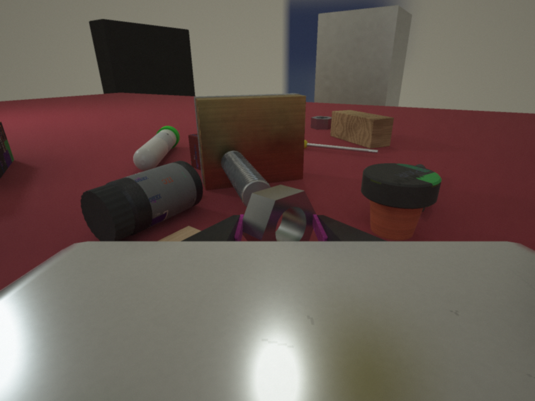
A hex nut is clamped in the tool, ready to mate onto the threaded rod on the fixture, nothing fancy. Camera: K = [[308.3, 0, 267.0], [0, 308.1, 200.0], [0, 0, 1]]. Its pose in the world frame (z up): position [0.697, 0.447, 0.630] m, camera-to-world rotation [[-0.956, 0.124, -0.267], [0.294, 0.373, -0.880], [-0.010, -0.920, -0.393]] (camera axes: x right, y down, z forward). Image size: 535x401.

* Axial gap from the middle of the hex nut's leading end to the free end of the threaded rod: 32 mm
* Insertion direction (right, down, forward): [-0.29, -0.37, 0.88]
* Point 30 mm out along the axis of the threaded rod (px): (272, 216)

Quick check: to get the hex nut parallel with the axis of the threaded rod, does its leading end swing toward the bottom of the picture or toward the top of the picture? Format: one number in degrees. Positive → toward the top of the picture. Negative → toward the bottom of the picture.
5

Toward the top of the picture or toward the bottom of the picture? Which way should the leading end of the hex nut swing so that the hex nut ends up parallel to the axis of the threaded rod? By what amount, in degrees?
Up, 5°

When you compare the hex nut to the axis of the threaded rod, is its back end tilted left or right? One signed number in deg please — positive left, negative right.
-23

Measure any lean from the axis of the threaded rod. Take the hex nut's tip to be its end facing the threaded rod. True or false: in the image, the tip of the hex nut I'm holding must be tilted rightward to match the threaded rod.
True

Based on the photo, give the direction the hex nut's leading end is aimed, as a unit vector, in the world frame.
[0.40, -0.91, -0.09]

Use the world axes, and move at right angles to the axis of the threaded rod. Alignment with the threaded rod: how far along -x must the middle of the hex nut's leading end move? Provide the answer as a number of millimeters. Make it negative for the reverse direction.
3
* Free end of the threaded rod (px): (257, 195)
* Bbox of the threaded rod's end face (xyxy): [242, 181, 271, 209]
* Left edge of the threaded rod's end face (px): (242, 197)
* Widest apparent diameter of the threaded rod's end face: 30 px
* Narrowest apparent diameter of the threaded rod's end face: 27 px
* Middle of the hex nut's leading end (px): (268, 218)

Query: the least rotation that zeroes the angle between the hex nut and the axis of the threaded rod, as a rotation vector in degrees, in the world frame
[-5, 0, -23]
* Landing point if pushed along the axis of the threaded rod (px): (252, 196)
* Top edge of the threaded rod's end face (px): (257, 181)

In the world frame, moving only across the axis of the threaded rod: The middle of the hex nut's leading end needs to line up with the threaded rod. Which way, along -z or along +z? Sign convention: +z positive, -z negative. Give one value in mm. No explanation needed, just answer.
0
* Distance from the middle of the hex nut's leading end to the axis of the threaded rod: 3 mm
